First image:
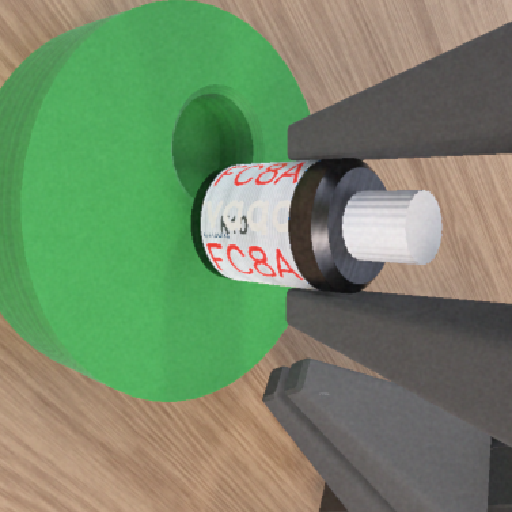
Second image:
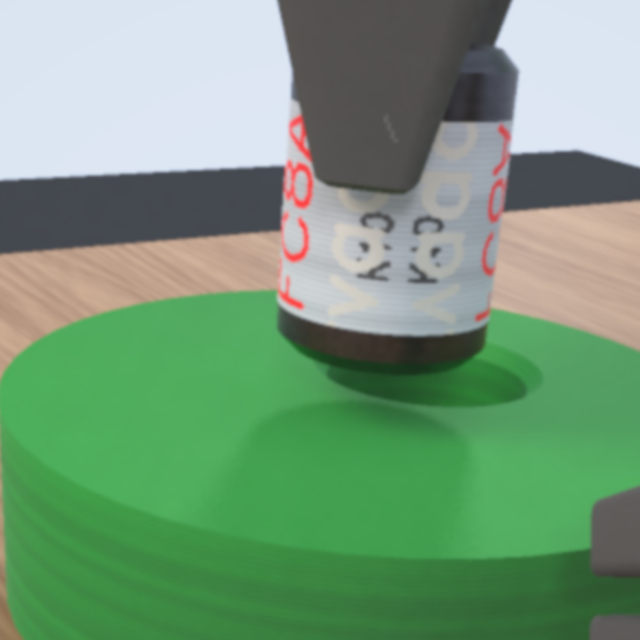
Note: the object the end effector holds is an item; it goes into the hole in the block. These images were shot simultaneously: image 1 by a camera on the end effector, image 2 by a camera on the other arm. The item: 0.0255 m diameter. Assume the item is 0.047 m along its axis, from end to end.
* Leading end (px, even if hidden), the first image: [226, 221]
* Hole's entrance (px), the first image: [220, 149]
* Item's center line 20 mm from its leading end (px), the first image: [295, 223]
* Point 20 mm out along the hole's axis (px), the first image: [285, 146]
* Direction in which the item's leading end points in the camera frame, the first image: [-0.65, 0.01, 0.76]
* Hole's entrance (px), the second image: [428, 366]
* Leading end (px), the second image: [379, 348]
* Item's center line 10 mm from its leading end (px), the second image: [387, 267]
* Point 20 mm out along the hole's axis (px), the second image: [443, 218]
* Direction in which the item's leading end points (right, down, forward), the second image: [-0.08, 0.91, 0.40]
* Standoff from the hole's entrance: 7.1 mm
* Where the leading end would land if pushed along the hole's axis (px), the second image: [375, 403]
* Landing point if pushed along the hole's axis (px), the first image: [205, 220]
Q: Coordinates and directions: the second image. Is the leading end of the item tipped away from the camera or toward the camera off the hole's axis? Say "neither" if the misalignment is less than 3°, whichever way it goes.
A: neither
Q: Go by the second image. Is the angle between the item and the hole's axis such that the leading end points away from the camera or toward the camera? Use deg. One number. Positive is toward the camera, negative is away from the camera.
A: 2
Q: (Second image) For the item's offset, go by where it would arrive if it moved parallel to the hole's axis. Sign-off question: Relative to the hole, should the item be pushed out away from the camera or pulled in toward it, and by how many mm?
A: Out away from the camera, 16.4 mm
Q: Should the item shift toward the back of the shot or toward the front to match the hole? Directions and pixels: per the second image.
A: Toward the back
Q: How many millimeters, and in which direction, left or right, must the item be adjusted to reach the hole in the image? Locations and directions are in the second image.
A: 6.4 mm, right
